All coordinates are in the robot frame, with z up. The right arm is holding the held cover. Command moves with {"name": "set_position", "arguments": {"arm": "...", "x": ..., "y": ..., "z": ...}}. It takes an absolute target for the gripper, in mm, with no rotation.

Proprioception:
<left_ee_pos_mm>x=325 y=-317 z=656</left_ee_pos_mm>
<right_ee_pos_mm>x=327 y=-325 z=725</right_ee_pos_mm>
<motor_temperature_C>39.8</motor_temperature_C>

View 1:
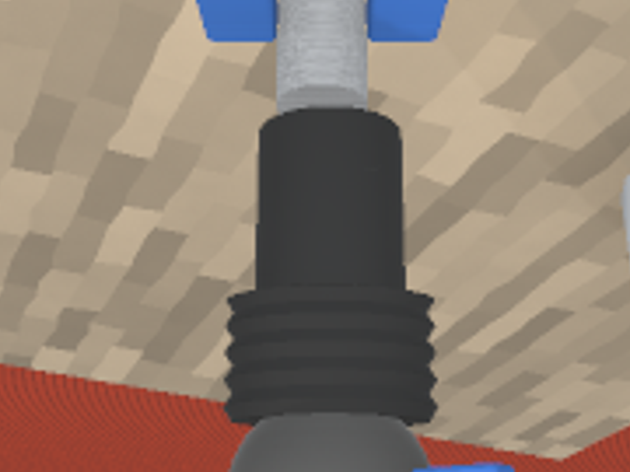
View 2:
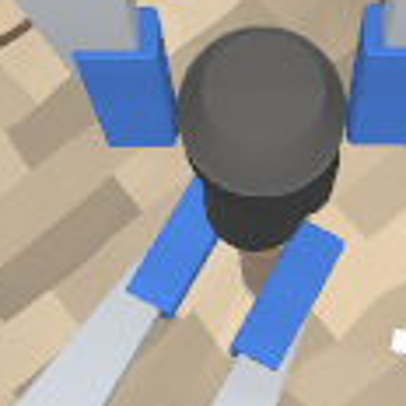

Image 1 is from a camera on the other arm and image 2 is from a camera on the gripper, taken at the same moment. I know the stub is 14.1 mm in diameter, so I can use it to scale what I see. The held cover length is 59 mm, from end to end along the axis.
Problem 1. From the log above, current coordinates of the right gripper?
x=327 y=-325 z=725
